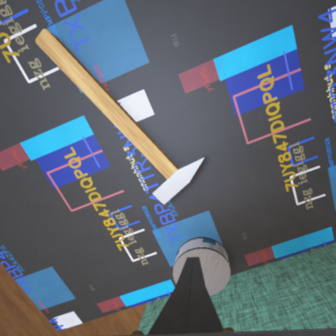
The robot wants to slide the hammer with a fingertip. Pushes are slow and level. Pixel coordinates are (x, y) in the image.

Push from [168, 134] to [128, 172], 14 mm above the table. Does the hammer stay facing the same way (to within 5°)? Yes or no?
No
